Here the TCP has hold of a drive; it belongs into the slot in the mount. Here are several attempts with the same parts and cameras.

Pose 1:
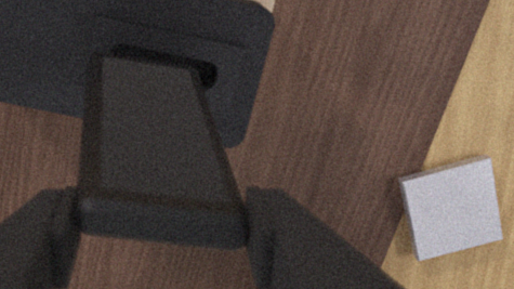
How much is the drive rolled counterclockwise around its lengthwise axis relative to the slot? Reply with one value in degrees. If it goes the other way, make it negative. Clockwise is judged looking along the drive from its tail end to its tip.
2
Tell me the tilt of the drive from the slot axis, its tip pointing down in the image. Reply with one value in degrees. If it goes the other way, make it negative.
-8
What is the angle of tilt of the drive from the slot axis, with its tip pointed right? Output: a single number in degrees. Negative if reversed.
-4
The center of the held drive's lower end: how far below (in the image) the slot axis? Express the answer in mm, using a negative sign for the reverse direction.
-1.1
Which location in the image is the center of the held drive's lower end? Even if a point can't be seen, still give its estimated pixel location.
(142, 70)
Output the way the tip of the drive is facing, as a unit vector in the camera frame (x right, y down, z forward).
[-0.08, -0.47, 0.88]

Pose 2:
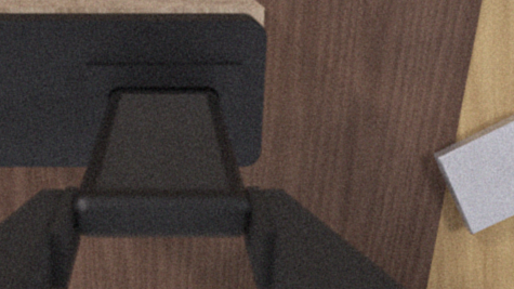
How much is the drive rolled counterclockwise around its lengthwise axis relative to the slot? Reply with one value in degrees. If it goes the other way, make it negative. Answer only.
0
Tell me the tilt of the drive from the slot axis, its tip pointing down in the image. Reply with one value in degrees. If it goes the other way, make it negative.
0
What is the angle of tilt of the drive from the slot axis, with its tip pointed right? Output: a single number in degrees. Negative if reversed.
0
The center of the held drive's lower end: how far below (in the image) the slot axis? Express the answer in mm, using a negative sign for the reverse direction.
0.0
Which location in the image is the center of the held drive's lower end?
(163, 102)
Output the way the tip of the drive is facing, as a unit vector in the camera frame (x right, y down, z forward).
[0.01, -0.33, 0.94]

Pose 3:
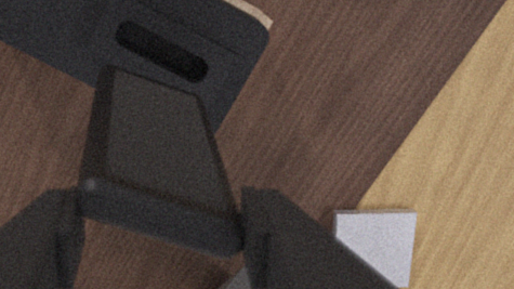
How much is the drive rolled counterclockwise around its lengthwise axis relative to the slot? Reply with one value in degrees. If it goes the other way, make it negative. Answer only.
7
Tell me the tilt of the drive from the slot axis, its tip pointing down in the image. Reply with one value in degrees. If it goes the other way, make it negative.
-3
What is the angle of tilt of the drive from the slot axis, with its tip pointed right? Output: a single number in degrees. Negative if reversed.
-3
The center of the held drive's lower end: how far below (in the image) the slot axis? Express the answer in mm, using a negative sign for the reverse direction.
5.9
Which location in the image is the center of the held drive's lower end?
(150, 90)
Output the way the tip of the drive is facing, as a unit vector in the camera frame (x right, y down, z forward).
[-0.04, -0.38, 0.92]

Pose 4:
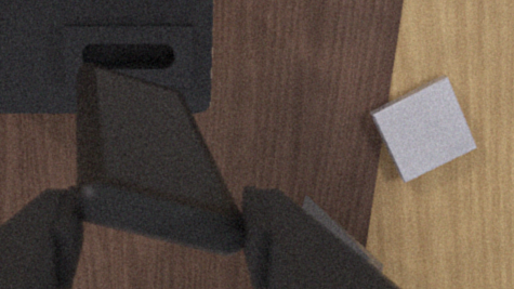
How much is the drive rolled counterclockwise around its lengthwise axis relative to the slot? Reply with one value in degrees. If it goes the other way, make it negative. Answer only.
-19
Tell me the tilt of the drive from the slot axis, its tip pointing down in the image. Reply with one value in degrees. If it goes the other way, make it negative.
-4
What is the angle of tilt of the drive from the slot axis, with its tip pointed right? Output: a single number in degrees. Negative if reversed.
-7
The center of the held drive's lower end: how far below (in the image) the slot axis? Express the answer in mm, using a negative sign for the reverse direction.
0.1
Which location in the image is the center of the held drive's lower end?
(130, 87)
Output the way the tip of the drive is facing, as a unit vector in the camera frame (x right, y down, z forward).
[-0.12, -0.40, 0.91]

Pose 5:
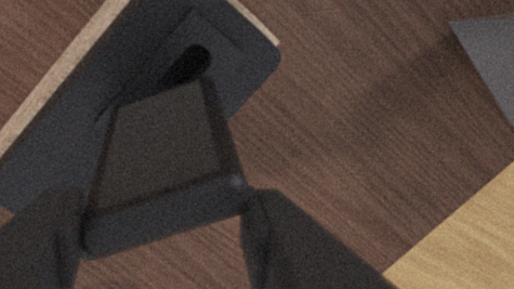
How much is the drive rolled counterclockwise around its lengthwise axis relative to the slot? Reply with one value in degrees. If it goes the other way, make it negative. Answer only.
-30
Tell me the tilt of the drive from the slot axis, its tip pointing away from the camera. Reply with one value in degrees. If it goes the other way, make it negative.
5
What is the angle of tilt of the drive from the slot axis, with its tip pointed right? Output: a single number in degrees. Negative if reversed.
3
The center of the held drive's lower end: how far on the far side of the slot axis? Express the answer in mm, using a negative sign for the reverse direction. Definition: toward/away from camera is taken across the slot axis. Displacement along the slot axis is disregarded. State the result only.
1.1
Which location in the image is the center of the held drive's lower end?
(163, 102)
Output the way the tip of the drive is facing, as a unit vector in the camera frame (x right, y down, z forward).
[0.00, -0.34, 0.94]

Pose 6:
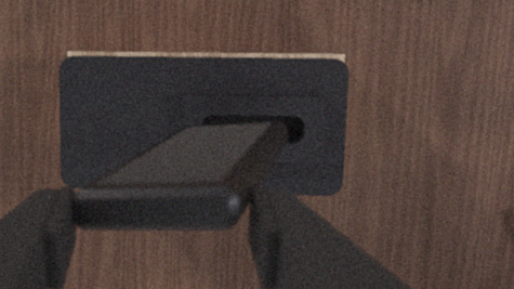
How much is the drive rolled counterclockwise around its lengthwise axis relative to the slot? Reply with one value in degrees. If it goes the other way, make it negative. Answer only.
6
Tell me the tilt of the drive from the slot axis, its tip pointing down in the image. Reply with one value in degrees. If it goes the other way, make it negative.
-3
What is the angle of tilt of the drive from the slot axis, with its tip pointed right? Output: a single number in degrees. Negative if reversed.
11
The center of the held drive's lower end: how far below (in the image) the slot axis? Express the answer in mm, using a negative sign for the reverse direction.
-0.3
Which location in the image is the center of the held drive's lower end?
(233, 135)
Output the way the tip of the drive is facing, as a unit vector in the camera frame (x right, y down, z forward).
[0.29, -0.20, 0.94]

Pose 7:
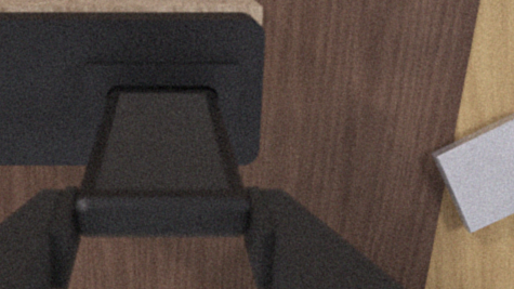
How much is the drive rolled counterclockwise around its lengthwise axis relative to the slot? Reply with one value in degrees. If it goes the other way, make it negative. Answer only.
0
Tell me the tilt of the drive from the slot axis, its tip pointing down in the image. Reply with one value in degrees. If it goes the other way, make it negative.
0
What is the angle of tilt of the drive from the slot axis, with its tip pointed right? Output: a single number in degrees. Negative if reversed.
0
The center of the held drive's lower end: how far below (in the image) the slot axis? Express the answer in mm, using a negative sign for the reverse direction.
0.0
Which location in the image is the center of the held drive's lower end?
(162, 102)
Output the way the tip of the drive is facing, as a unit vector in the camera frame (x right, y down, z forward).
[0.00, -0.34, 0.94]

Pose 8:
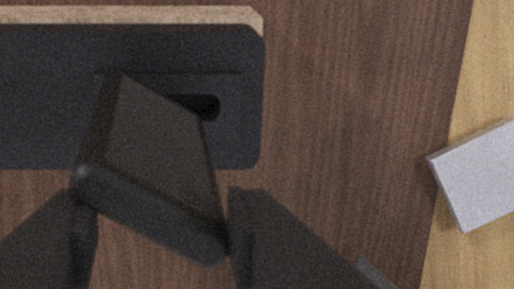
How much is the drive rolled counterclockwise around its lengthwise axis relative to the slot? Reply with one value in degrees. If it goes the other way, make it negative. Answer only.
-31
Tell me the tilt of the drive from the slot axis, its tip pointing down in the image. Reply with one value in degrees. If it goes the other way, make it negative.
0
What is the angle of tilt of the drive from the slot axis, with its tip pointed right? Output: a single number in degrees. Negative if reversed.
-1
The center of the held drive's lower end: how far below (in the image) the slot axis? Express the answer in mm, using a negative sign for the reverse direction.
-4.6
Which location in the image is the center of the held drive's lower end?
(152, 102)
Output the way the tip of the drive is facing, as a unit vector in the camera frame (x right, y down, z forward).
[-0.01, -0.34, 0.94]
